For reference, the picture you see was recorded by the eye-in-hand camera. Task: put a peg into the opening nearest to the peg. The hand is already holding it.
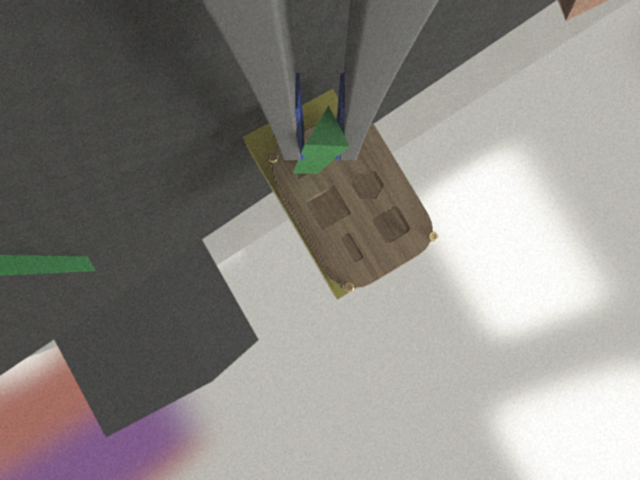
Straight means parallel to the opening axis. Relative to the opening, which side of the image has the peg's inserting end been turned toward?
Left
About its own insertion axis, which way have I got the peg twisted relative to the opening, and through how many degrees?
Clockwise, through 31 degrees.
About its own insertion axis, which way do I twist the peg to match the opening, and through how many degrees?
Counterclockwise, through 31 degrees.
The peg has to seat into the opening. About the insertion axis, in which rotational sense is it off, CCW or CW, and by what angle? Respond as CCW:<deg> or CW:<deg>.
CW:31
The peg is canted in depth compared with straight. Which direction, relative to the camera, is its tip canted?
Away from the camera
